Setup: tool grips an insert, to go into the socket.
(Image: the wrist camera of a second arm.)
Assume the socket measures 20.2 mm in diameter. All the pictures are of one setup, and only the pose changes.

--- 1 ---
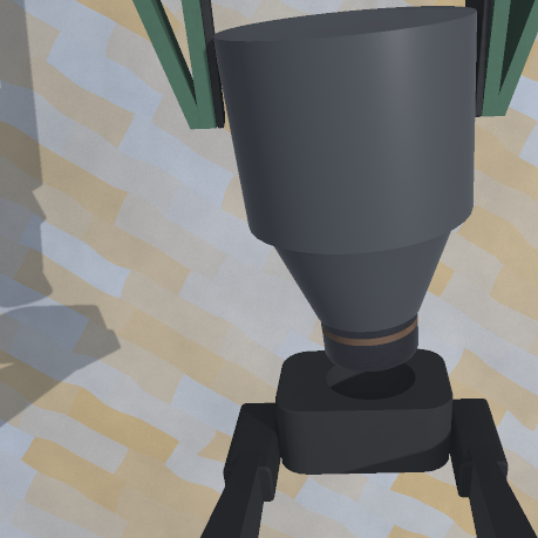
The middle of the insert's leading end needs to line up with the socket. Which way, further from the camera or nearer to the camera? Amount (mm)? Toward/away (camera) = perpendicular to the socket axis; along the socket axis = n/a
further, 4 mm
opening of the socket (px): (370, 376)

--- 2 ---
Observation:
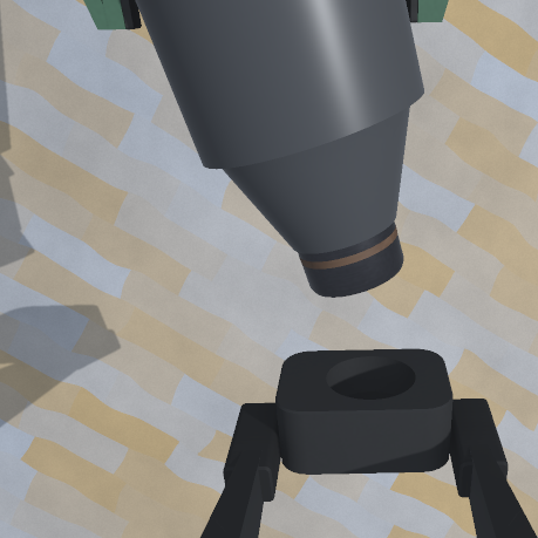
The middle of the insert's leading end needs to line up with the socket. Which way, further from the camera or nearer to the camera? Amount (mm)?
further, 1 mm
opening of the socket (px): (370, 376)

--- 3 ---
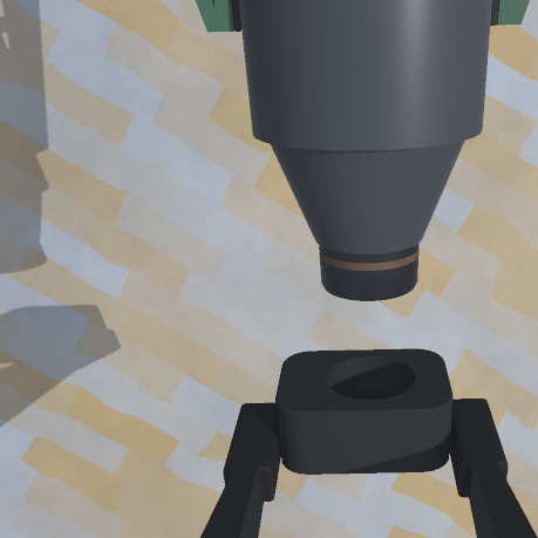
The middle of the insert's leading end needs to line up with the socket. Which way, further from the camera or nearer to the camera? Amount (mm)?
0 mm
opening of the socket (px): (370, 376)

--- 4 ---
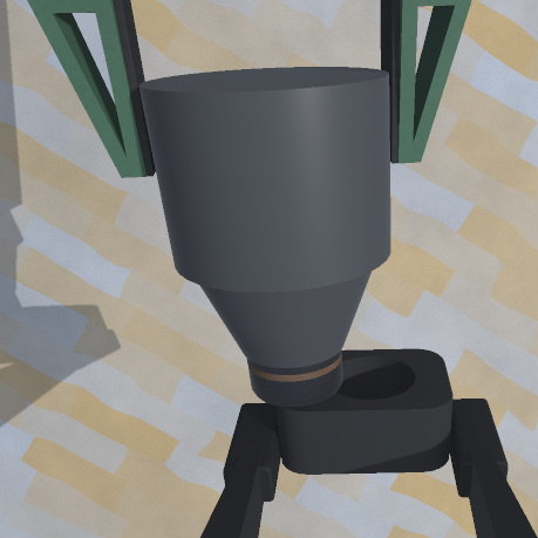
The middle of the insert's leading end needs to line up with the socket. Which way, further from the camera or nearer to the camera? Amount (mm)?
further, 4 mm
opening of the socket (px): (370, 376)
